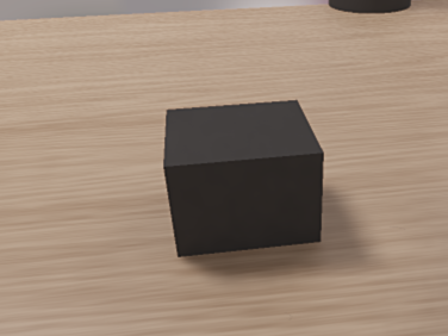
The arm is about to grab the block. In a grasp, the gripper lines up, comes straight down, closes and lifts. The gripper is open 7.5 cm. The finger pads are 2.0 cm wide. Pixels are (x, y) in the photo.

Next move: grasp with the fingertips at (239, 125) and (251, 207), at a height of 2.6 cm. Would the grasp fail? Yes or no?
No
